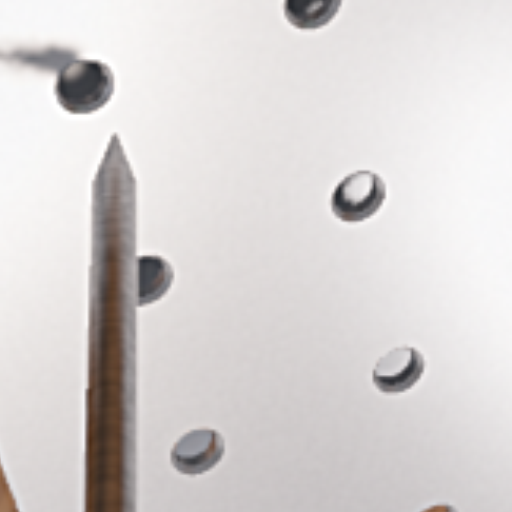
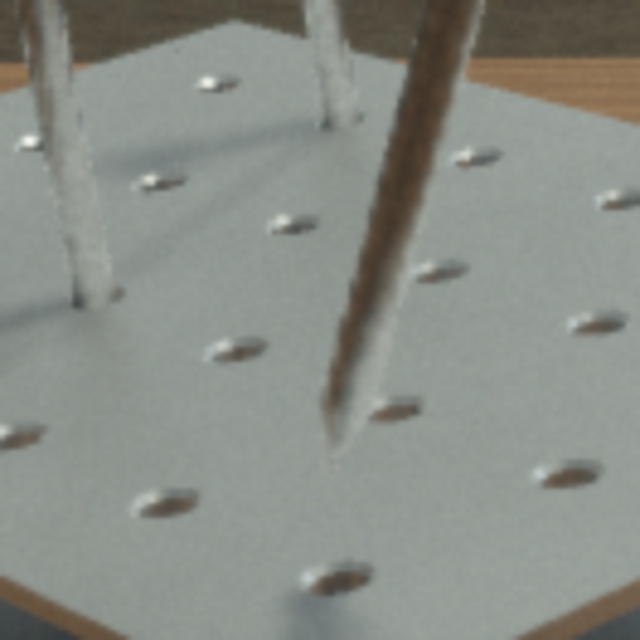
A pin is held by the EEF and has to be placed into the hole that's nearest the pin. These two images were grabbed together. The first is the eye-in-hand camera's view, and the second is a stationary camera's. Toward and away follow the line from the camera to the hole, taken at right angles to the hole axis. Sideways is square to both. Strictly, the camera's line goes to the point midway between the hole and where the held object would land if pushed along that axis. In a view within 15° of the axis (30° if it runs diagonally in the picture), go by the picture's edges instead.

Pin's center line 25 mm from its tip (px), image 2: [427, 100]
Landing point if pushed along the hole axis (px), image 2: [343, 572]
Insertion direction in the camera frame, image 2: [0.08, 0.90, 0.42]

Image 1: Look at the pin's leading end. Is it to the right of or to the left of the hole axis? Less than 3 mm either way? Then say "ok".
ok

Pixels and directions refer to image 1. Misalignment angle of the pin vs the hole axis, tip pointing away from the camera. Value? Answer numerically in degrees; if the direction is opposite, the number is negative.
-9

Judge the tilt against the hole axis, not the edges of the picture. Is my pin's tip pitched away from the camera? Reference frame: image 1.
No.

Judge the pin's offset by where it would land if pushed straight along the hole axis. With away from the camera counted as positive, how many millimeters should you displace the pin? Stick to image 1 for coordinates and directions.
-1 mm

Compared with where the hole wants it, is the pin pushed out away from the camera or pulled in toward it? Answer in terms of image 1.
Pushed out
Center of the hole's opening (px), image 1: [84, 87]
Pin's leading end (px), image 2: [327, 472]
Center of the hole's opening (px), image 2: [337, 577]
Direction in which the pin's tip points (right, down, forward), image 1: [0.01, -0.66, 0.76]
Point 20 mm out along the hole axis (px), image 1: [164, 225]

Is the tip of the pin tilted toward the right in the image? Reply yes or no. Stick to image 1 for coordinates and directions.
yes

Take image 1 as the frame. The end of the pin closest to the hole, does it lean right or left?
It leans right.
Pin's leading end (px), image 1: [115, 135]
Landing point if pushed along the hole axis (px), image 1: [90, 93]
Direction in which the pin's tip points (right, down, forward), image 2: [-0.30, 0.82, 0.48]
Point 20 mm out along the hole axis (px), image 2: [287, 265]
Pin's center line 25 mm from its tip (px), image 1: [111, 430]

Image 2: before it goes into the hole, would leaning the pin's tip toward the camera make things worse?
no

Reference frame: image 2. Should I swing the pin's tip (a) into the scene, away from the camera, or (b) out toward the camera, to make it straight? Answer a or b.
b
